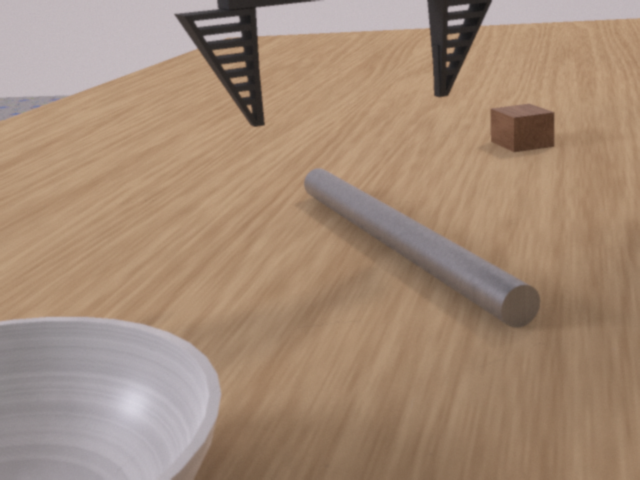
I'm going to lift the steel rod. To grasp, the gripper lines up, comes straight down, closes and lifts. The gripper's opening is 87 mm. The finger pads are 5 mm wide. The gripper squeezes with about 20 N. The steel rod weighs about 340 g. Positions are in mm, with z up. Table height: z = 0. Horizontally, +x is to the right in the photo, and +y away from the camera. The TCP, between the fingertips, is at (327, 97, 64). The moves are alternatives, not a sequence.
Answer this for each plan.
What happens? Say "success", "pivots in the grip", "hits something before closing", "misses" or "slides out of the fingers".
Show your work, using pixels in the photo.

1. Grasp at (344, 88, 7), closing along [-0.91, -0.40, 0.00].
Open fingertips: (311, 251) and (478, 215)
Their height above the table: 7 mm
Way in: clear.
The fingers overlap it by 9 mm from their tips.
Width at the pads: 16 mm
Once gripped, the pads press on it head-on.
Weight: about 340 g
Center of mass: (397, 231), 0 mm horizontally from the middle of where it's gripped
The pads can hold that.
Answer: success

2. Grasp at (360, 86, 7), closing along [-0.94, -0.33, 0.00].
Open fingertips: (343, 249) and (514, 217)
Their height above the table: 7 mm
Way in: clear.
The fingers overlap it by 10 mm from their tips.
Width at the pads: 16 mm
Once gripped, the pads press on it about 5° from head-on.
Weight: about 340 g
Center of mass: (397, 231), 6 mm horizontally from the middle of where it's gripped
The pads can hold that.
Answer: success

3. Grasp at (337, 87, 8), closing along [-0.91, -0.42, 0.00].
Open fingertips: (295, 253) and (461, 215)
Their height above the table: 8 mm
Way in: clear.
The fingers overlap it by 9 mm from their tips.
Width at the pads: 16 mm
Once gripped, the pads press on it head-on.
Weight: about 340 g
Center of mass: (397, 231), 3 mm horizontally from the middle of where it's gripped
The pads can hold that.
Answer: success

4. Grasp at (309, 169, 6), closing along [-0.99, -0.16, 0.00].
Open fingertips: (243, 201) and (399, 183)
Their height above the table: 6 mm
Way in: clear.
The fingers overlap it by 10 mm from their tips.
Width at the pads: 17 mm
Once gripped, the pads press on it about 10° from head-on.
Weight: about 340 g
Center of mass: (397, 231), 88 mm horizontally from the middle of where it's gripped
That's more twist than the pads can resist.
Answer: pivots in the grip

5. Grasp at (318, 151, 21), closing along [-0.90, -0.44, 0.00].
Open fingertips: (261, 189) and (409, 160)
Their height above the table: 21 mm
Way in: clear.
Between the pads: nothing. They close 4 mm short of it.
Answer: misses

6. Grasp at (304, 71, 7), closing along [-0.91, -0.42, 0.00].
Open fingertips: (218, 272) and (395, 232)
Their height above the table: 7 mm
Way in: a finger hits the steel rod at (392, 212).
Answer: hits something before closing

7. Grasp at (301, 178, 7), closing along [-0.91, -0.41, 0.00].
Open fingertips: (234, 202) and (377, 175)
Their height above the table: 7 mm
Way in: clear.
The fingers overlap it by 10 mm from their tips.
Width at the pads: 15 mm
Once gripped, the pads press on it head-on.
Weight: about 340 g
Center of mass: (397, 231), 101 mm horizontally from the middle of where it's gripped
That's more twist than the pads can resist.
Answer: pivots in the grip
